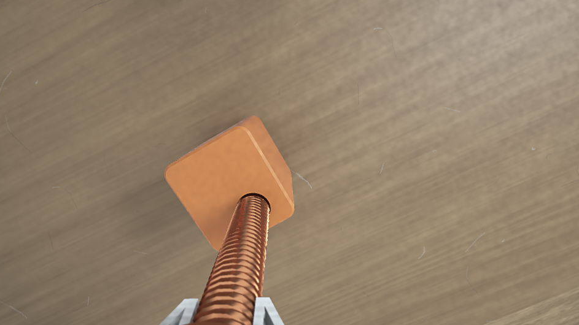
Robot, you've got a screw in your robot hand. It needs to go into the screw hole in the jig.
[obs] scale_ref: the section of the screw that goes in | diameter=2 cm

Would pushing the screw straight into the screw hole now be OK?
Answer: Yes. It's lined up and straight, so slide it straight in.
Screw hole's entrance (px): [253, 209]
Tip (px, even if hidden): [252, 211]
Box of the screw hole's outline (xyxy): [236, 193, 270, 225]
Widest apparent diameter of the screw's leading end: 31 px
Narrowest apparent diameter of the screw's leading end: 29 px
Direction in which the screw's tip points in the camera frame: [-0.02, -0.23, 0.97]
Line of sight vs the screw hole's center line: 22.8°
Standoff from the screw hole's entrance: 3 mm
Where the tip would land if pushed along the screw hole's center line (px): [253, 209]
